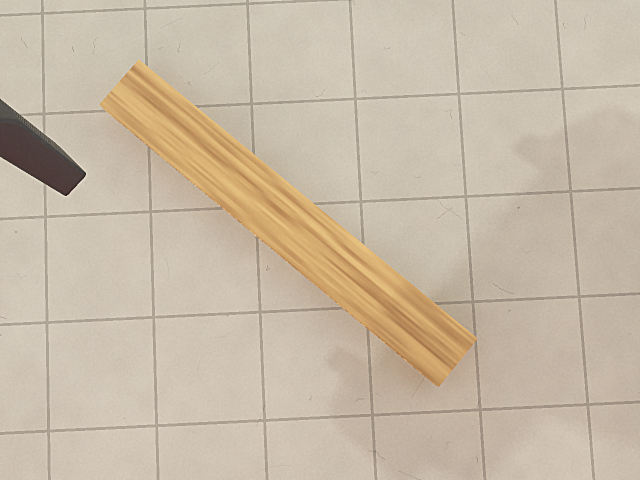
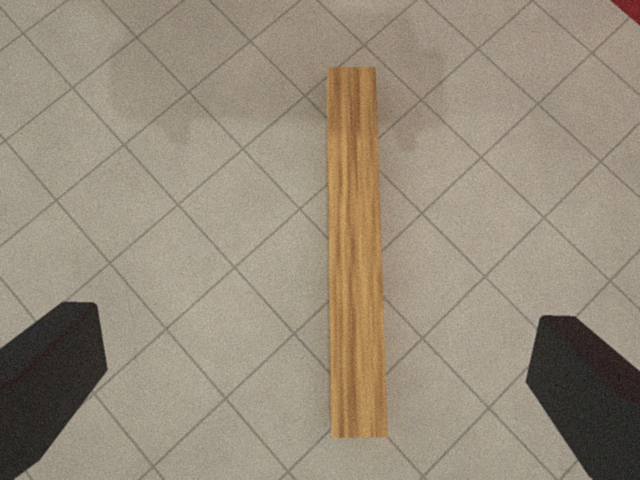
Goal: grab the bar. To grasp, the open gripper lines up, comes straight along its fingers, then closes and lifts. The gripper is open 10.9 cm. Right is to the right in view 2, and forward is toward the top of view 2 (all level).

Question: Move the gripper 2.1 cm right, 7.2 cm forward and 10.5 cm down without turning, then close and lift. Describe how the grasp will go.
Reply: The fingers miss it, and close on air.

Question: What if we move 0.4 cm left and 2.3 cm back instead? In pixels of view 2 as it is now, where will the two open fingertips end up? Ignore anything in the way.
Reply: [79, 435] and [524, 448]

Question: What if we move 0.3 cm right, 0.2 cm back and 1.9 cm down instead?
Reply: [143, 341] and [511, 352]

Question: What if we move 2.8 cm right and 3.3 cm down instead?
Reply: [237, 334] and [570, 343]

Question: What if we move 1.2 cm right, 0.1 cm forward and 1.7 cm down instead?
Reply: [171, 332] and [544, 343]
